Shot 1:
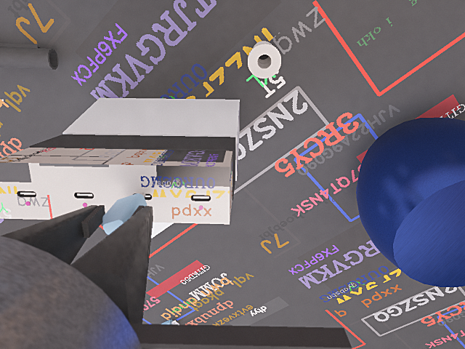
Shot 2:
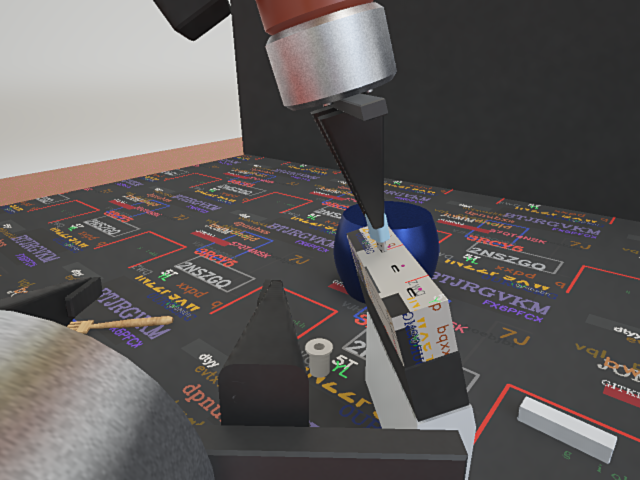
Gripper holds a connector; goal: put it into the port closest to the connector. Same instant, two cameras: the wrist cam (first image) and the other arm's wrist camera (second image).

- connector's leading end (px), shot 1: (136, 197)
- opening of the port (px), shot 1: (142, 196)
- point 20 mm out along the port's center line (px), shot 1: (126, 215)
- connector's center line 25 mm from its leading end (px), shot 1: (116, 224)
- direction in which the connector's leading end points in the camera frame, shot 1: [0.03, -0.33, 0.94]
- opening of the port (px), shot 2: (382, 249)
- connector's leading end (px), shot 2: (382, 249)
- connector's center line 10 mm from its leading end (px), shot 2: (379, 233)
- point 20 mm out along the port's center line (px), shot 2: (374, 218)
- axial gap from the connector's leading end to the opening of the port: 1.0 mm
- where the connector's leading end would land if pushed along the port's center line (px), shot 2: (382, 250)
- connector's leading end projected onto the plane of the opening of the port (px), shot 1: (137, 196)

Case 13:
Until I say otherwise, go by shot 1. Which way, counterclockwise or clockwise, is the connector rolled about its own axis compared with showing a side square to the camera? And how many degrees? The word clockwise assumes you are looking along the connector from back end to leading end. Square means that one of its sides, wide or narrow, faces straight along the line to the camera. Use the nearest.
clockwise, 33 deg

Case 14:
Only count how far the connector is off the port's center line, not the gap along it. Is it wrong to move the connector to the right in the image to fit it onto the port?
No

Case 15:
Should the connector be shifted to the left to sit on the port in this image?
No

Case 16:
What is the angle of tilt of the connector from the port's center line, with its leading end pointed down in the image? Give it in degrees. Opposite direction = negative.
-3

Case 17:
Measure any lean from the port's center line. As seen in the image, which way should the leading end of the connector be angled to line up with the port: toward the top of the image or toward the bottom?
bottom

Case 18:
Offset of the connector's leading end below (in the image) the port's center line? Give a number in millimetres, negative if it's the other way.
-0.3

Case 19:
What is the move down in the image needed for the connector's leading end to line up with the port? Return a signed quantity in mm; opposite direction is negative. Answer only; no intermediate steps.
0.3

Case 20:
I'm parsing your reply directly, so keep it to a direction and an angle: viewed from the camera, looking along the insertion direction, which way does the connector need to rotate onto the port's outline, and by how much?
clockwise 19°

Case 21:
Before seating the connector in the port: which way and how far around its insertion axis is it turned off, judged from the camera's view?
counterclockwise 19°

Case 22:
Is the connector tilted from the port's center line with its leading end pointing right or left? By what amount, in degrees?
0 deg

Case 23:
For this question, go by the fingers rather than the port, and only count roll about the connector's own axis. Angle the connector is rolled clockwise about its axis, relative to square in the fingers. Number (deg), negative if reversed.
-19
